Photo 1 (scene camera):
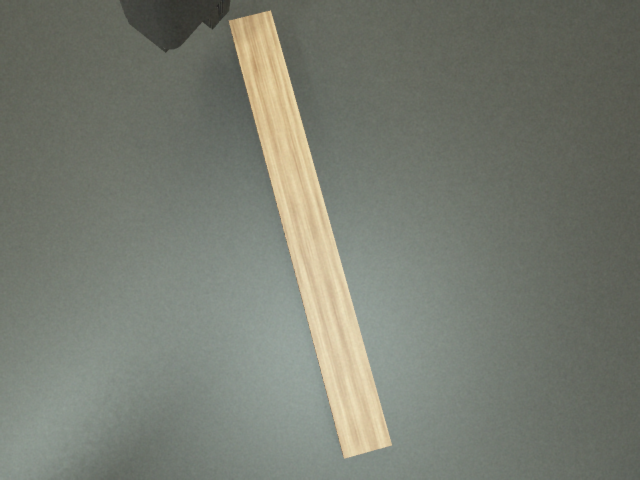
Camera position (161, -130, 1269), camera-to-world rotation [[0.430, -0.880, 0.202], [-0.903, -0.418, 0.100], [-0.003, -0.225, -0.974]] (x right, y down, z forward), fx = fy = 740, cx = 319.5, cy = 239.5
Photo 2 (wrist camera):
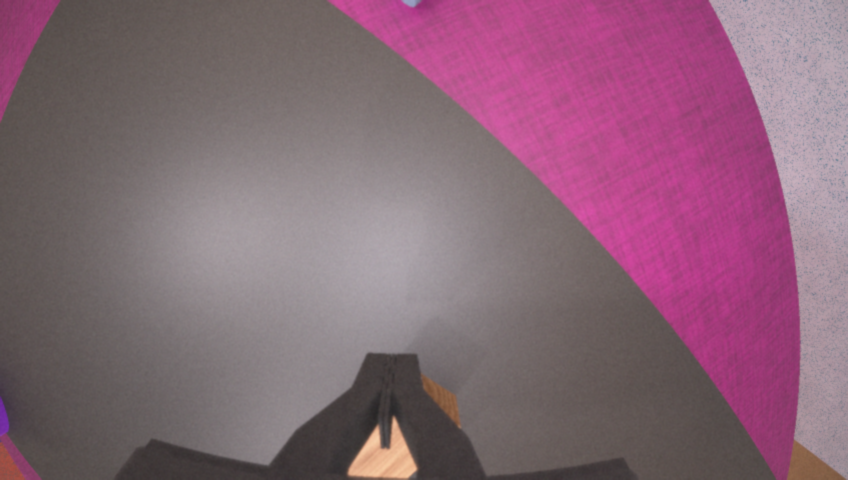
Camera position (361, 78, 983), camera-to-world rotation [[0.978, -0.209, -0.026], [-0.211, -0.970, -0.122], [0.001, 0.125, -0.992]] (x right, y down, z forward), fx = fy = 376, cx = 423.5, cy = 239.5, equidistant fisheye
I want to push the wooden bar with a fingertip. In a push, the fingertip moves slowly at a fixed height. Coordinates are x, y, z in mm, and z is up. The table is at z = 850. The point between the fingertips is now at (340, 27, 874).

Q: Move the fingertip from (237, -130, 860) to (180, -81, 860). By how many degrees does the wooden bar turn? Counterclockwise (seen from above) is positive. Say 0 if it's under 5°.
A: -27
